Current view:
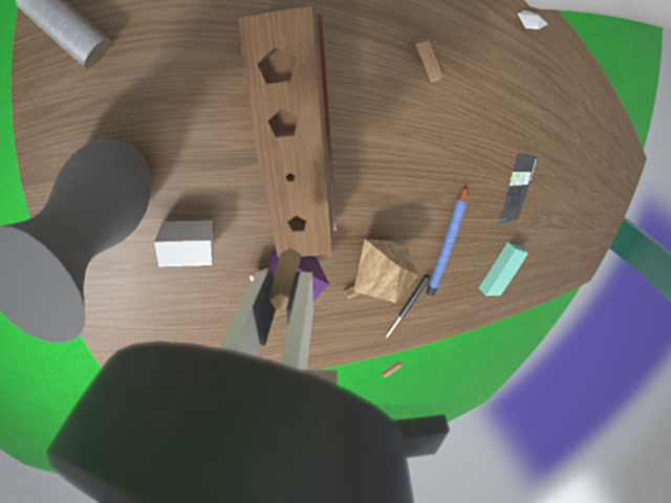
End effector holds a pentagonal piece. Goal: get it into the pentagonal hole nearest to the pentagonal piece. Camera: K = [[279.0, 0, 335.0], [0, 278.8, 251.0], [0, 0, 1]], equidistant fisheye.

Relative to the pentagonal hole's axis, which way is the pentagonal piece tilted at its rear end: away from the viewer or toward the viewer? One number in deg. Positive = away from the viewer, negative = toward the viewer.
-0.4

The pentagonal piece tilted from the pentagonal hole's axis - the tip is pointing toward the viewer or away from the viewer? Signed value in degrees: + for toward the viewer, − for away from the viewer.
-0.4

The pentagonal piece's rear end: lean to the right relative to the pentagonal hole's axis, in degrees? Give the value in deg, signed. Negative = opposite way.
0.6

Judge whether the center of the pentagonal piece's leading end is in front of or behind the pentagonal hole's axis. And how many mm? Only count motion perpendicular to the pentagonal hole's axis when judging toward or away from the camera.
in front, 1.9 mm

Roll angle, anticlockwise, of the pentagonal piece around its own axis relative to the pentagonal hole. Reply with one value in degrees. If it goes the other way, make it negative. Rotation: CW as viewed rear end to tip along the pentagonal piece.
-3.4
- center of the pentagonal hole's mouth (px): [297, 224]
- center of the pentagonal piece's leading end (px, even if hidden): [290, 256]
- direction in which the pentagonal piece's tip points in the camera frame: [0.00, -0.60, 0.80]
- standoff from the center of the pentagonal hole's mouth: 34.3 mm
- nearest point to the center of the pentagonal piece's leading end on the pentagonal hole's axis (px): [289, 258]
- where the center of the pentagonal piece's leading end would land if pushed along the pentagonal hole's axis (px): [298, 222]
